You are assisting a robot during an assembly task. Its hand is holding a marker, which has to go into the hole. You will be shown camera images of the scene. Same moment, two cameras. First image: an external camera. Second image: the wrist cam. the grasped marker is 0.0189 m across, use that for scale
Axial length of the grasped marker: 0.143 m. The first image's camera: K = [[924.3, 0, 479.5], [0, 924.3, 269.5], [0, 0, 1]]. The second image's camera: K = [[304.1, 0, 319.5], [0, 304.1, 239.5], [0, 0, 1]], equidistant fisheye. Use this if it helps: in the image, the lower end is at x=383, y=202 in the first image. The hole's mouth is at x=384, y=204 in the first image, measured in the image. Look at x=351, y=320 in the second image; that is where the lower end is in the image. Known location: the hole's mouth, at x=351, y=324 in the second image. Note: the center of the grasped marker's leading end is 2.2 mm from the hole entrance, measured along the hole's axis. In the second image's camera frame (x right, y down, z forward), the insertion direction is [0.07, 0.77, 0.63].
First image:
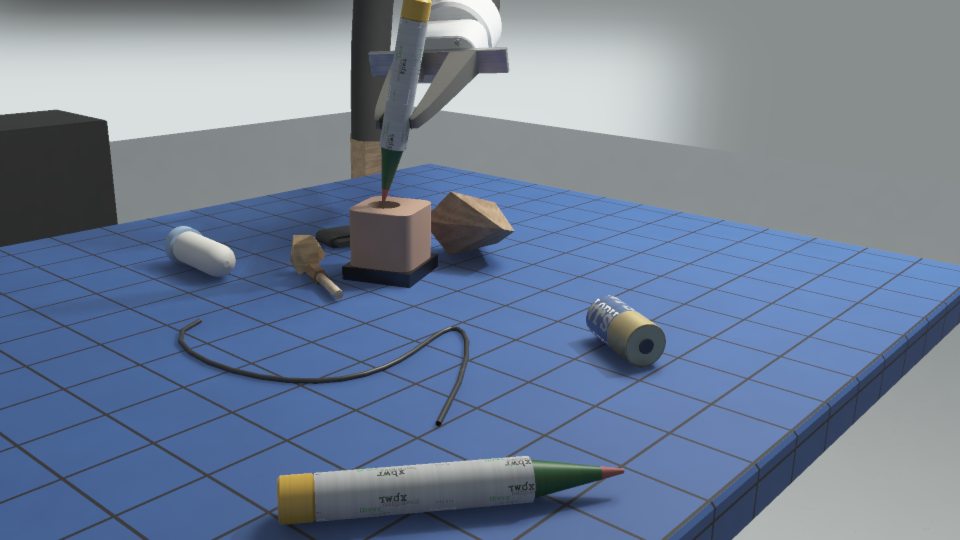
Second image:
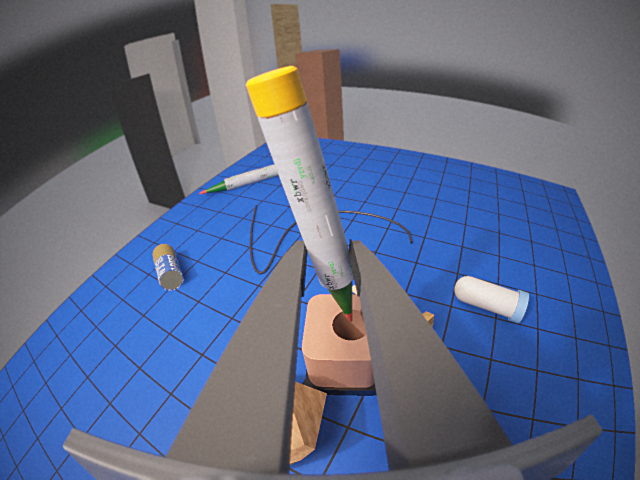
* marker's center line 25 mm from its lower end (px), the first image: x=389, y=168
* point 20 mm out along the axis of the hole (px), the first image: x=383, y=177
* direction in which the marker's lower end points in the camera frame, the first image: [-0.20, 0.92, 0.34]
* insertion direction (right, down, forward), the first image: [-0.02, 0.95, 0.30]
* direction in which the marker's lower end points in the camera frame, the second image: [0.25, 0.75, 0.61]
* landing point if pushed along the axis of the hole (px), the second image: x=351, y=322
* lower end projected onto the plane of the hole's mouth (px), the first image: x=383, y=205

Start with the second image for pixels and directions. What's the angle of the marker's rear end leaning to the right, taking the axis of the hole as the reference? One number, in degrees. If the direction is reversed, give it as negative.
-11

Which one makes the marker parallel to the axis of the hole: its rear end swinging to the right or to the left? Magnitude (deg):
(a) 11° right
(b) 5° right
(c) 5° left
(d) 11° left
a

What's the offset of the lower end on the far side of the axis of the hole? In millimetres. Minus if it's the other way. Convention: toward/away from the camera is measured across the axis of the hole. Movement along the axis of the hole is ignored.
2

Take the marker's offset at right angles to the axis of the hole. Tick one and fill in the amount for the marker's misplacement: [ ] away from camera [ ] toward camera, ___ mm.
Away from camera, 2 mm

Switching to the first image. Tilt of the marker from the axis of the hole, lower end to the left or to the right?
left
